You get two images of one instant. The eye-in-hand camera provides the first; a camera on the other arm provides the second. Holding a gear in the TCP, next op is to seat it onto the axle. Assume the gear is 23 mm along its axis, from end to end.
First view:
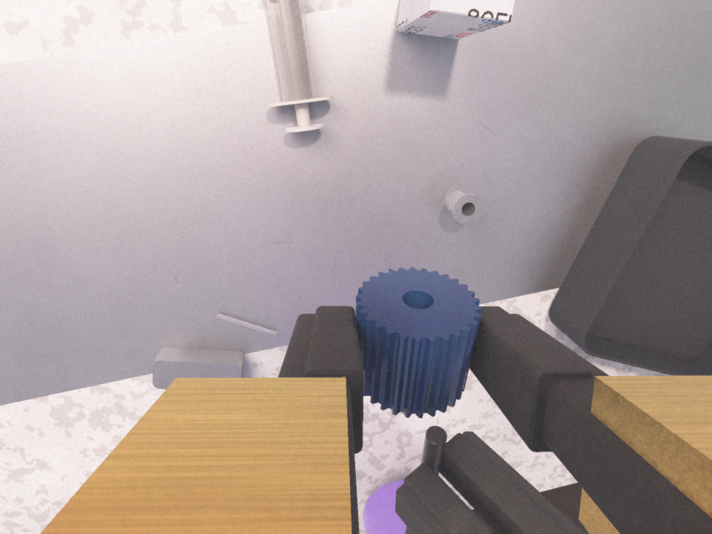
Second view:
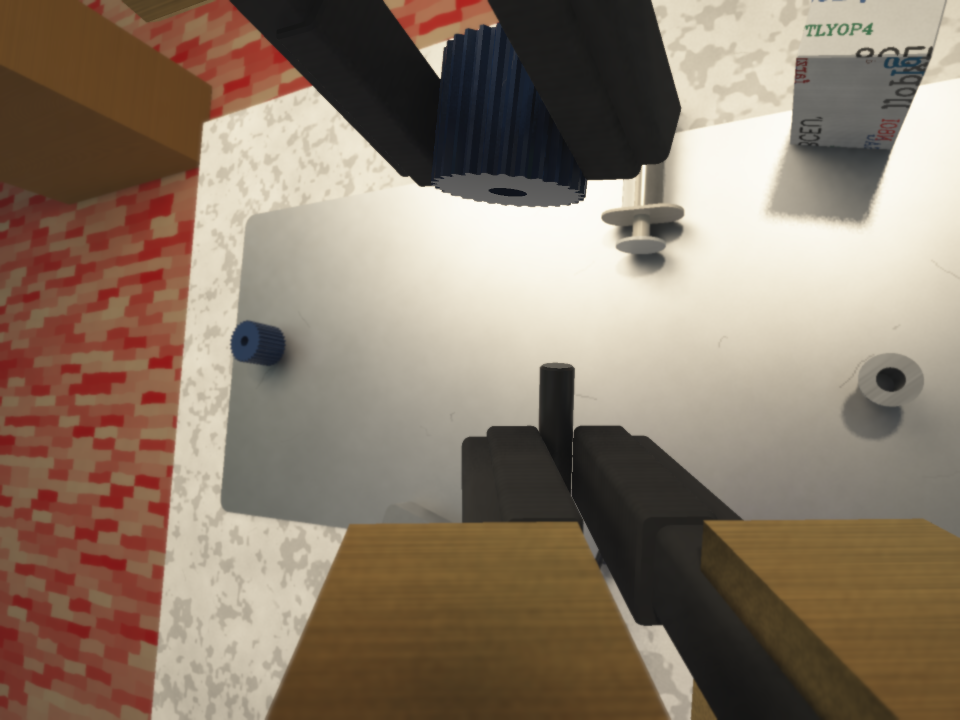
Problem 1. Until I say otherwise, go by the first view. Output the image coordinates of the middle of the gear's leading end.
[408, 372]

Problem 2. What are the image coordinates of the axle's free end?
[436, 434]

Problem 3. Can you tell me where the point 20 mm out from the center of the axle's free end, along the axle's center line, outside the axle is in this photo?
[444, 394]

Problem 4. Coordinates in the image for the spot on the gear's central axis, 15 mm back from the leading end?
[414, 326]

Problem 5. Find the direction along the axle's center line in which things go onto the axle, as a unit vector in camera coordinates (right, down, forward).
[0.02, 0.78, 0.62]

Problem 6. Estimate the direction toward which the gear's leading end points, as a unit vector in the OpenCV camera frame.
[-0.02, 0.85, 0.52]

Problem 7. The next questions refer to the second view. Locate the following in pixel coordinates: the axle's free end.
[557, 365]

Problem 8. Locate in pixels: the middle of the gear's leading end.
[507, 192]

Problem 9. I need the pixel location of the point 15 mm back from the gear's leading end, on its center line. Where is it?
[516, 105]

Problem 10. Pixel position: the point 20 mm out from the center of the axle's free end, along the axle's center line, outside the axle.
[560, 251]

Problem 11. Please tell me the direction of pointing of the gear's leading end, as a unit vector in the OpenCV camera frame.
[-0.10, 0.99, 0.09]

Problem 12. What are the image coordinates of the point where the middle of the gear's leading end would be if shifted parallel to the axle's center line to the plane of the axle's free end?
[505, 360]

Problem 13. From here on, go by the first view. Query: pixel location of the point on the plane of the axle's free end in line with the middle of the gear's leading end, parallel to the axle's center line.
[401, 437]

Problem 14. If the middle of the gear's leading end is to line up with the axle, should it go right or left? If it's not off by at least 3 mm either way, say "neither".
right

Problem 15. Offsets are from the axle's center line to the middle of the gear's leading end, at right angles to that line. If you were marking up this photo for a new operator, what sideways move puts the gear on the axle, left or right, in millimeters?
Right, 9.7 mm

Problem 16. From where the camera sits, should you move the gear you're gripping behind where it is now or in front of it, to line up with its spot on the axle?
Behind

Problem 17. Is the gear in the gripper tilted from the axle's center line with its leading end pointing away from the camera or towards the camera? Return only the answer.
towards

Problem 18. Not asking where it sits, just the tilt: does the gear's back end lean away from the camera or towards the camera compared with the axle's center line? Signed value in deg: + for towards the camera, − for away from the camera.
-7

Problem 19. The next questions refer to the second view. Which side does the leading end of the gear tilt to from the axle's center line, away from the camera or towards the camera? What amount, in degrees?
5 degrees towards

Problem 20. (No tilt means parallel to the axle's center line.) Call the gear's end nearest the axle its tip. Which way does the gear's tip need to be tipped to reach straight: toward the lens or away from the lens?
Away from the lens, by 5°.

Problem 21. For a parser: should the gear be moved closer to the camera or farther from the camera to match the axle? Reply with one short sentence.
It should be moved closer to the camera.

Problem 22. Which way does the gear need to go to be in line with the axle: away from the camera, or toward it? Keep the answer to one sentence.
It needs to go toward the camera.
